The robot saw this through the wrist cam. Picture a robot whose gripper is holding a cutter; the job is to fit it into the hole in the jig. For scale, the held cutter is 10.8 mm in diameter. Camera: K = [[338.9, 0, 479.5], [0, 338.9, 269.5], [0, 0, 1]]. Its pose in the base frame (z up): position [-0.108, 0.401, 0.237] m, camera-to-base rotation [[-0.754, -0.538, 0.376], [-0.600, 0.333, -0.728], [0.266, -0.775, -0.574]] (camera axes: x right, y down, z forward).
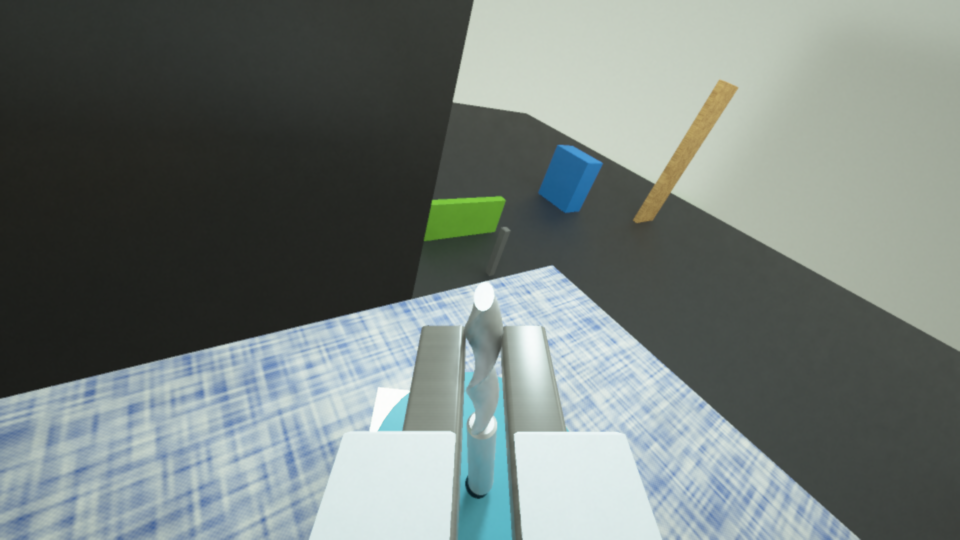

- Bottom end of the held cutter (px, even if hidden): (480, 482)
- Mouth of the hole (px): (477, 484)
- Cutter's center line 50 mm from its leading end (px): (481, 419)
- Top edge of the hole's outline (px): (477, 471)
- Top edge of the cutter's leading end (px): (480, 471)
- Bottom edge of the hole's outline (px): (477, 498)
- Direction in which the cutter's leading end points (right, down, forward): [-0.01, 0.80, 0.59]
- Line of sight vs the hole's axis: 26°
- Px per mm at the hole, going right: 2.2
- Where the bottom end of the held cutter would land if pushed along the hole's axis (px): (478, 485)
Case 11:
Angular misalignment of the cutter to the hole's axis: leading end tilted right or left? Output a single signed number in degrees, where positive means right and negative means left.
+15
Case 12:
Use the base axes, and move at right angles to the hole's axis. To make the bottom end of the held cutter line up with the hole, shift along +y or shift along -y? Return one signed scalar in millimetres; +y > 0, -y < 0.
0
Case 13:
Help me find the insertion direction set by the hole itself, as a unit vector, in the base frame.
[0.00, 0.00, -1.00]
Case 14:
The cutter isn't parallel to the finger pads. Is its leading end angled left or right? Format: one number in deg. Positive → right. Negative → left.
0
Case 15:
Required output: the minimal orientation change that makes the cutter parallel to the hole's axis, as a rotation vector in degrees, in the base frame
[9, -12, 0]
